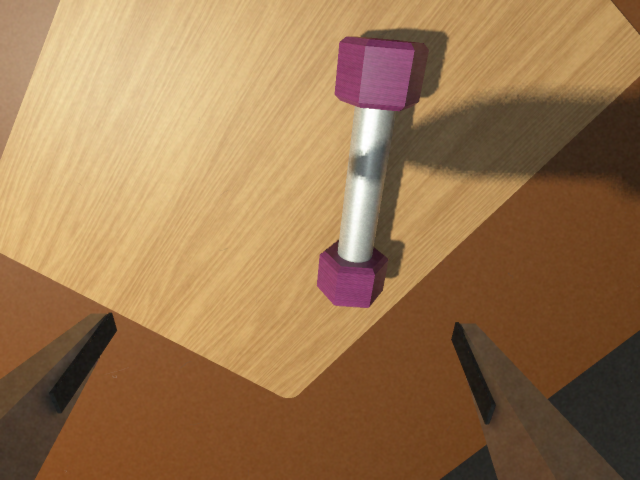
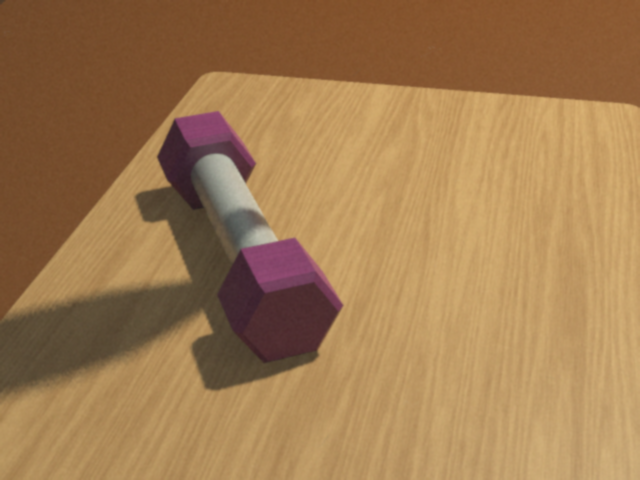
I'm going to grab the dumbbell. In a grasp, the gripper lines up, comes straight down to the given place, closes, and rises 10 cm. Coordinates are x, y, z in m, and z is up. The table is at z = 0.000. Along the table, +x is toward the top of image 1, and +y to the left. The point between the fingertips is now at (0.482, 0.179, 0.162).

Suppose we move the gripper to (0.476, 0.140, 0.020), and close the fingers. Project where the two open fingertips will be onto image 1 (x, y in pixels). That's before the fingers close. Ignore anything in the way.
(282, 182) and (448, 187)

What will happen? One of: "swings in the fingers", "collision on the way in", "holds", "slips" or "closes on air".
holds

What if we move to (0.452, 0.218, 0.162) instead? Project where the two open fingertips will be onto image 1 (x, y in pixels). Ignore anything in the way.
(24, 388) and (326, 396)

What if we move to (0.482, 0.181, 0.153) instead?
(119, 304) and (437, 313)

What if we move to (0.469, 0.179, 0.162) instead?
(125, 354) and (446, 362)

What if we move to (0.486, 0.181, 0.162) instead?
(104, 312) and (447, 322)

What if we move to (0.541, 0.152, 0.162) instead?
(163, 132) and (601, 144)

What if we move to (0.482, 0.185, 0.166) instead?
(88, 329) and (435, 338)

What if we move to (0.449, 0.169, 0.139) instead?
(185, 349) and (446, 356)
